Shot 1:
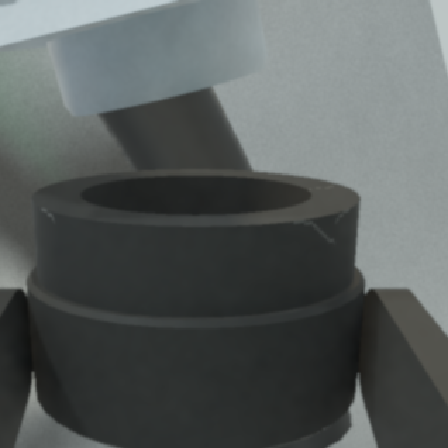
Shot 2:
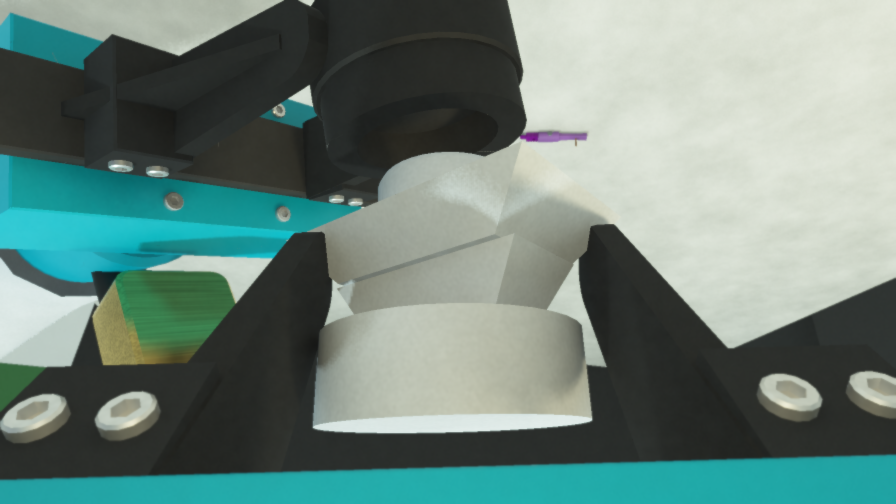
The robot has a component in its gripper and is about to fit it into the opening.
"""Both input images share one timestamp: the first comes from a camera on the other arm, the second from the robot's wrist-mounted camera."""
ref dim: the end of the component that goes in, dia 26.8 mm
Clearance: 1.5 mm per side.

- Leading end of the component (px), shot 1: [168, 91]
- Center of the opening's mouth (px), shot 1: [195, 192]
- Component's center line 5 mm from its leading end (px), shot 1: [158, 50]
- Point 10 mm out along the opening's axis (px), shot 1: [196, 111]
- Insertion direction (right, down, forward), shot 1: [0.00, 0.93, 0.37]
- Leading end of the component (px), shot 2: [447, 186]
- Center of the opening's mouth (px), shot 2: [428, 142]
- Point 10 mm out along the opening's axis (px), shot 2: [437, 187]
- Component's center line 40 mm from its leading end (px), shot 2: [452, 397]
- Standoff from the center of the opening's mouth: 12.2 mm
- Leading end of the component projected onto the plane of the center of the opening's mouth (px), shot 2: [436, 128]
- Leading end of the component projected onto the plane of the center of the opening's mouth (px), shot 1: [169, 185]
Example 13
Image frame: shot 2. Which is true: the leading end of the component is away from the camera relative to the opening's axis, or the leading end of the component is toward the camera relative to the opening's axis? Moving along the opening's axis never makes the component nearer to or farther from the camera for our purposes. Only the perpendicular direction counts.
Toward
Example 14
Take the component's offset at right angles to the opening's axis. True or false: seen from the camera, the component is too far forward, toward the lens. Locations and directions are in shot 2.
True
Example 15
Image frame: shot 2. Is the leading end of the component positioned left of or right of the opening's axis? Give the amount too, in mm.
Right, 2.2 mm
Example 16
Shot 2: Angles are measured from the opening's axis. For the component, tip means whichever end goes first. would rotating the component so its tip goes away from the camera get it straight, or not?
no
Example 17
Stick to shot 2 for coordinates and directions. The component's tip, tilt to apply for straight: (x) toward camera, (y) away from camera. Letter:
x
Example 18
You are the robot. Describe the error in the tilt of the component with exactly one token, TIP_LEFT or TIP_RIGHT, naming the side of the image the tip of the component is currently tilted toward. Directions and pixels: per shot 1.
TIP_RIGHT
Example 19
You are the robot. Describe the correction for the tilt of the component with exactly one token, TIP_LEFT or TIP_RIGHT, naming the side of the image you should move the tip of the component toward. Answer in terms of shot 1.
TIP_LEFT
